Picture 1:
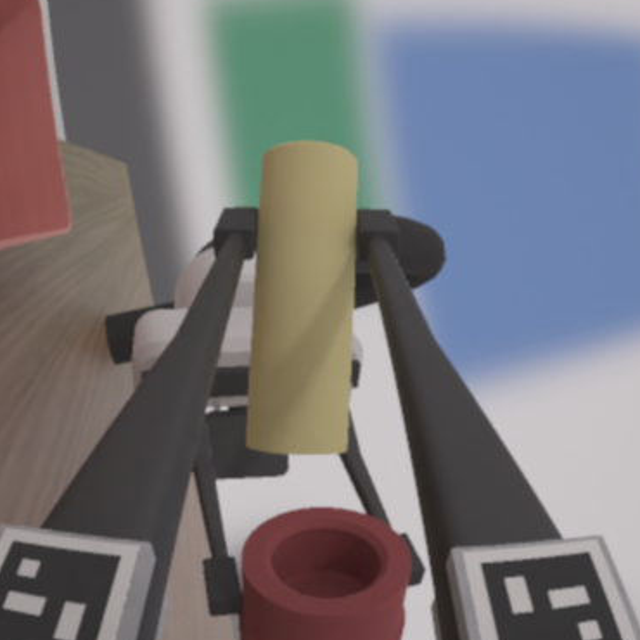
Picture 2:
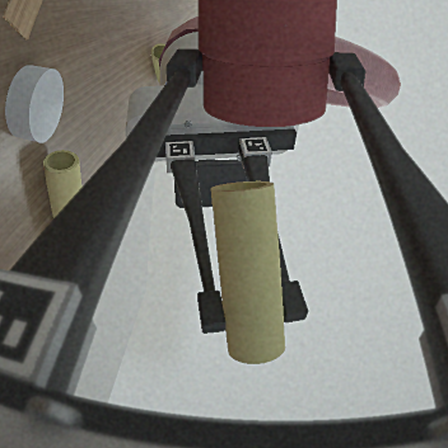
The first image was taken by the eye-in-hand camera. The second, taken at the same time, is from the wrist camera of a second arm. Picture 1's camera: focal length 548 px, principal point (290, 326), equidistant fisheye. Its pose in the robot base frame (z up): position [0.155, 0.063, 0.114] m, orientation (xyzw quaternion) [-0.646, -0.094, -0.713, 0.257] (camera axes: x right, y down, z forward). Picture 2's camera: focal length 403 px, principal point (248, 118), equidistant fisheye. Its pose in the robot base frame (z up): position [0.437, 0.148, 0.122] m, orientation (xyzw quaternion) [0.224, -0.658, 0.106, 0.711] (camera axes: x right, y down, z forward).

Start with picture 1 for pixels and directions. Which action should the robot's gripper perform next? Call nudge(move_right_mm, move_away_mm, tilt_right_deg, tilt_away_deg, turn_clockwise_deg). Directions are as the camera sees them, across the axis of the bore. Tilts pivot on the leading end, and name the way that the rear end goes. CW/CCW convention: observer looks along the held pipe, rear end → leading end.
nudge(9.1, -3.8, 0, -22, 0)
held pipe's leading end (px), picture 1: (296, 447)
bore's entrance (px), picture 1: (326, 555)
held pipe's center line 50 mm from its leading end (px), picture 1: (305, 248)
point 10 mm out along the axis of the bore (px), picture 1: (328, 526)
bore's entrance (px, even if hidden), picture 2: (264, 105)
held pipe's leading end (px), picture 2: (242, 186)
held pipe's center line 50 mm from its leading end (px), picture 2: (252, 301)
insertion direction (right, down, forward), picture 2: [0.02, -0.94, -0.34]
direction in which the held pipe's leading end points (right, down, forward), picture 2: [-0.08, -1.00, 0.02]
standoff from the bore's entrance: 32 mm
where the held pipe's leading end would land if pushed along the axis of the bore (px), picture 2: (243, 109)
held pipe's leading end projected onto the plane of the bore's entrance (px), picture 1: (293, 545)
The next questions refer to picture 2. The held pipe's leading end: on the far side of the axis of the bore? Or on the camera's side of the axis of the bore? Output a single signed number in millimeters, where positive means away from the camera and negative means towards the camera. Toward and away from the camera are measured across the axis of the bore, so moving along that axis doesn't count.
-6
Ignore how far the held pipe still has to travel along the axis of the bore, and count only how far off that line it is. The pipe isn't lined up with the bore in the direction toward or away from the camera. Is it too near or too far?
Too near
